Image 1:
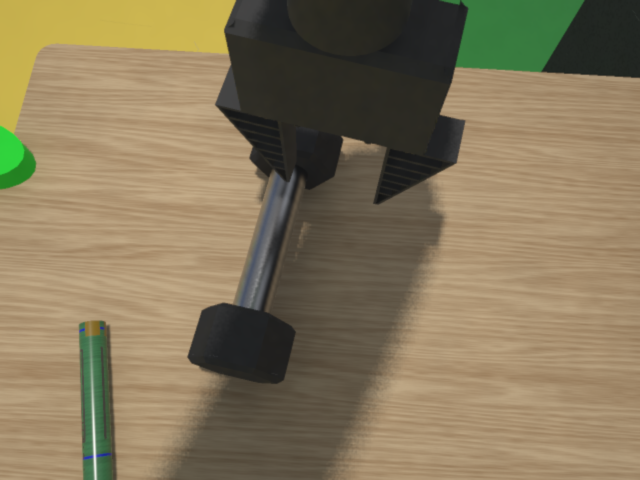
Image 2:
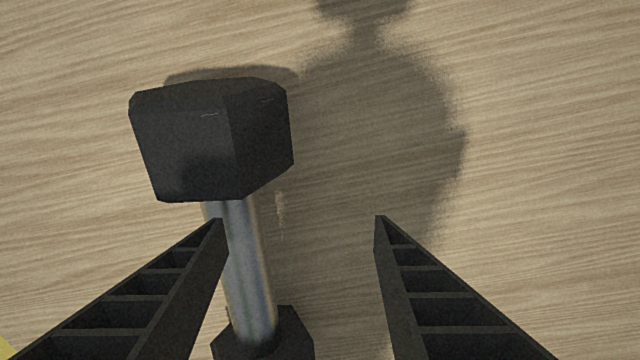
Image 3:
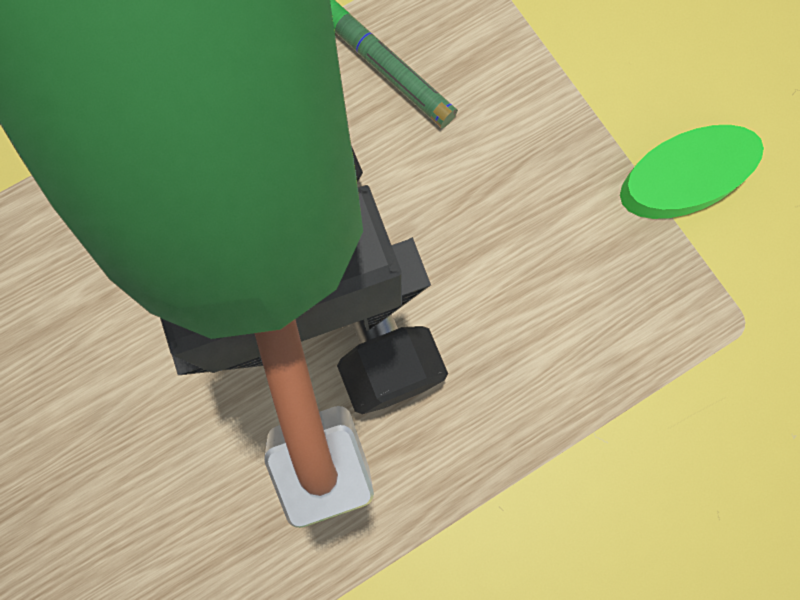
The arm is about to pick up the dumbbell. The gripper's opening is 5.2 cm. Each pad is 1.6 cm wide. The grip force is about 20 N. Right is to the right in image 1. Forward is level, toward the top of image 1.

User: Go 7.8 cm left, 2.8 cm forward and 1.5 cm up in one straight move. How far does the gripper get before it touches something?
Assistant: All the way
